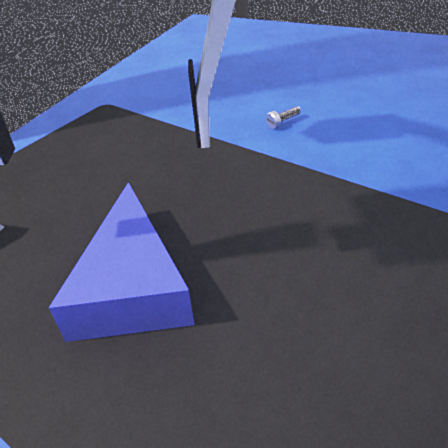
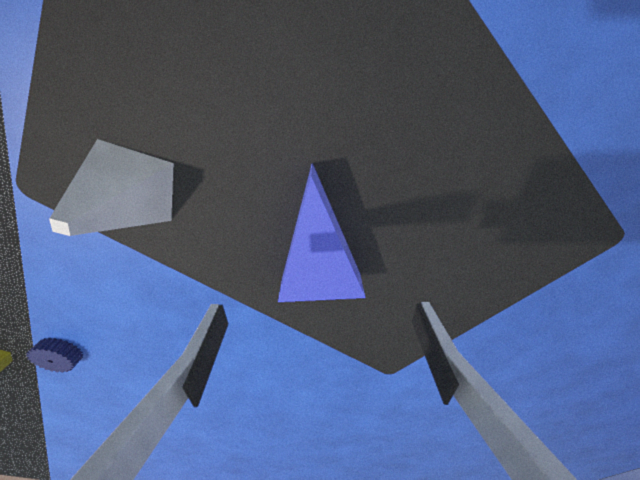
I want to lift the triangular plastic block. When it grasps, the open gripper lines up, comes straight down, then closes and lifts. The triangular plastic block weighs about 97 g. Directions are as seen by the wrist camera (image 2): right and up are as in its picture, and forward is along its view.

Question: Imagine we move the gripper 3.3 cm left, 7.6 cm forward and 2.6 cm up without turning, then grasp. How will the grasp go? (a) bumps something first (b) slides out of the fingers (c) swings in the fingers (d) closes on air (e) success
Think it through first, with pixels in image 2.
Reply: Open fingertips: [221, 253] and [338, 252]
Their height above the table: 0.9 cm
Way in: a finger hits the triangular plastic block at [342, 261].
Answer: a

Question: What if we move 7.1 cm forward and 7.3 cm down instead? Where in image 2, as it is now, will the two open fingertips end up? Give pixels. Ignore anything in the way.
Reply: [260, 378] and [379, 377]

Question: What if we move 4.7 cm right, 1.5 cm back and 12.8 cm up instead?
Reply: [318, 37] and [530, 36]
